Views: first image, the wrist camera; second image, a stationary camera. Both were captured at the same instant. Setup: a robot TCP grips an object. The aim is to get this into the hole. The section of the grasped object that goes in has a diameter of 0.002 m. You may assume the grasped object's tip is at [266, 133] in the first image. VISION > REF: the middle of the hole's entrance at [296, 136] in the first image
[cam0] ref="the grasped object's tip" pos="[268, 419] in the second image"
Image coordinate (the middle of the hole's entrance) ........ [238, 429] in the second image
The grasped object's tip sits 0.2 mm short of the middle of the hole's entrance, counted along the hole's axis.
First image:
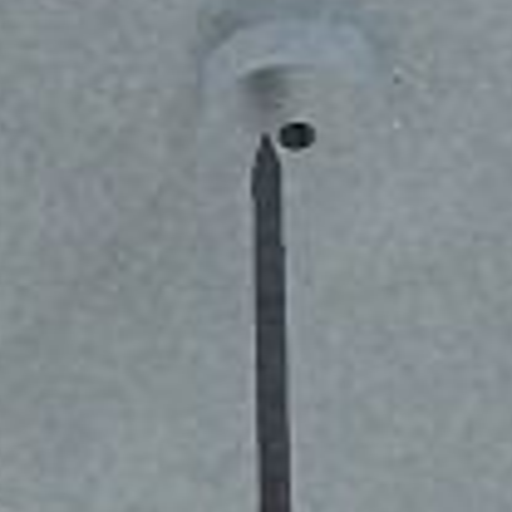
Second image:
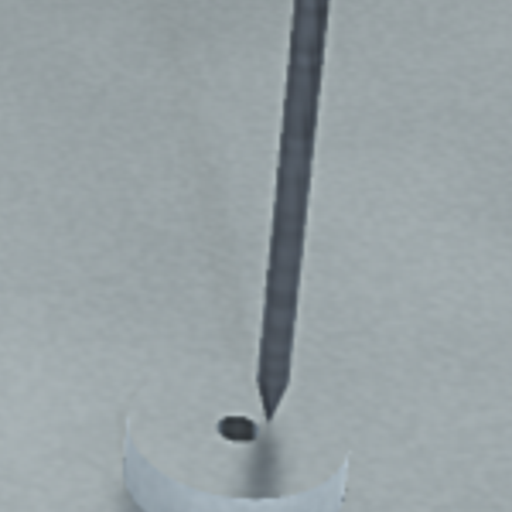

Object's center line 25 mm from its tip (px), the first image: [273, 459]
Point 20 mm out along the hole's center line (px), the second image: [265, 151]
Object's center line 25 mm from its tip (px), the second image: [305, 68]
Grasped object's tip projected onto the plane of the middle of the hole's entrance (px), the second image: [268, 421]
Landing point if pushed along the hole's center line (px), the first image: [266, 132]

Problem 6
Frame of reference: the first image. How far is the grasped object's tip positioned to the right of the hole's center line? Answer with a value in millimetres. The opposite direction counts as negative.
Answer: -2

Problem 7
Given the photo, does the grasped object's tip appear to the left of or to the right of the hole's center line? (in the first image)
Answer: Left
